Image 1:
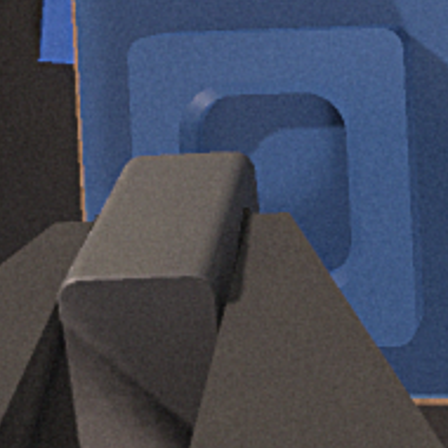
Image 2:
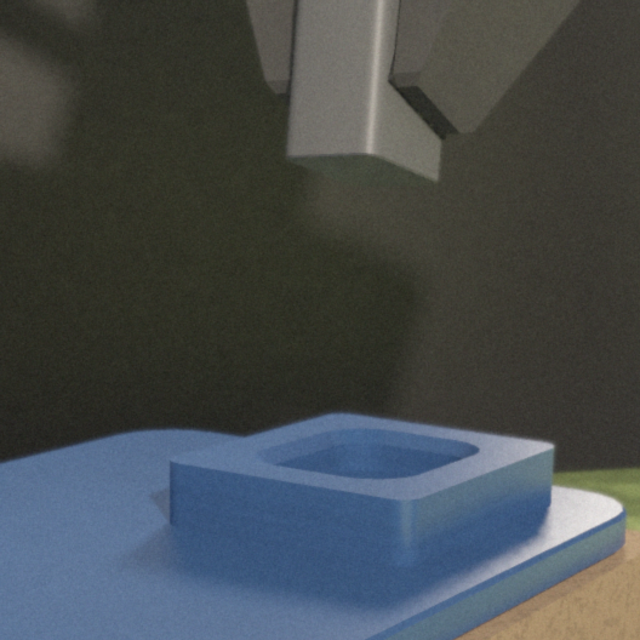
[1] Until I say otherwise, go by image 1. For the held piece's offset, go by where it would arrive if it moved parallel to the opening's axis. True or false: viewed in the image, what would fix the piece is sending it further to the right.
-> False
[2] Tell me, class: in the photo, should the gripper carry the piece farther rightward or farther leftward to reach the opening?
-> It should carry it farther leftward.
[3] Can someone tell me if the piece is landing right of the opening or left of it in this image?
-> It's landing right of it.
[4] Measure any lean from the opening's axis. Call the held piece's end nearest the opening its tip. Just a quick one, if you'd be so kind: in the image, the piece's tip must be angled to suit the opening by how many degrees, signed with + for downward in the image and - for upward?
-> +13.9°
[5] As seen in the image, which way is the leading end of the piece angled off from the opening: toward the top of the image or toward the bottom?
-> top
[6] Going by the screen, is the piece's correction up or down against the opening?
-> The correction is down on the screen.
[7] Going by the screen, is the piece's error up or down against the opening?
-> The error is up on the screen.
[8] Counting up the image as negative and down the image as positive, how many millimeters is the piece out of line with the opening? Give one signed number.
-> -2.0 mm
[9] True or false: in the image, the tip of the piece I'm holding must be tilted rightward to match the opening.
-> True
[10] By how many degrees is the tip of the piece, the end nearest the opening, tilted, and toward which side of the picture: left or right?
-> 6.1° to the left
